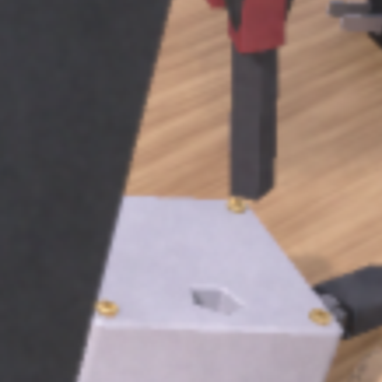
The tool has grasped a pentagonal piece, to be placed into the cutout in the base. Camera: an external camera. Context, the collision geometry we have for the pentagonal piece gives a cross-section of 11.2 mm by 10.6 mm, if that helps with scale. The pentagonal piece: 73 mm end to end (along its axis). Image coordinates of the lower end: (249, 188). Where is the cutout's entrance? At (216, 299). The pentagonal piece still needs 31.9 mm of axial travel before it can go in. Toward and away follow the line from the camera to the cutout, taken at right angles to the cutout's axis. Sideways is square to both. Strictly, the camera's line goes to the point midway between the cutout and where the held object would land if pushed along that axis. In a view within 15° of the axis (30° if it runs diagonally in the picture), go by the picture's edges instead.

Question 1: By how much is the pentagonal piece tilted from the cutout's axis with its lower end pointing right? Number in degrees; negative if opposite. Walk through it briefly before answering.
Lower end at (249, 188)
30 mm back along its center line: (251, 90)
If it were straight, that would be at (283, 81)
The difference has a component of 27.5 px left
At about 4.38 px/mm, that's 27.5 / 4.38 = 6.3 mm
Its tail end leans asin(6.3 / 30) = 12° that way, so its lower end points right
=> 12

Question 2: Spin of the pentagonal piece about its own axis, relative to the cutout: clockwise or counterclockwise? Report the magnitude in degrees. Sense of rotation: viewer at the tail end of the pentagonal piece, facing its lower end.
Can't tell exactly from this view: somewhere between 14° clockwise and 21° counterclockwise. I'd look again from closer, or from another side.

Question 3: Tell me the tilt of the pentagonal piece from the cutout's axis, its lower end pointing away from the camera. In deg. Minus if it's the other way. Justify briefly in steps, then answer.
If it were straight, the pentagonal piece would be seen about 65° from end-on
It's seen about 52° from end-on
Its tail end leans 65 - 52 = 13° toward the camera, so its lower end points away from the camera
=> 13

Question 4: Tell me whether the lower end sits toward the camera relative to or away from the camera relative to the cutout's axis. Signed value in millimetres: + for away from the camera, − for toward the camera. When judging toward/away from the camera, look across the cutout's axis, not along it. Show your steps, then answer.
Lower end at (249, 188), cutout at (216, 299)
Gap along the axis ≈ 31.9 mm
Pushed straight in, it lands at (215, 296)
Its miss has a component of 2.9 px away from the camera
Scale that way ≈ 1.86 px/mm
Offset = 2.9 / 1.86 = 1.6 mm
=> 1.6

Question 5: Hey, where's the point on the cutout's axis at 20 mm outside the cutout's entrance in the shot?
(237, 232)

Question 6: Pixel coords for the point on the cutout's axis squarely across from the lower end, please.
(250, 191)
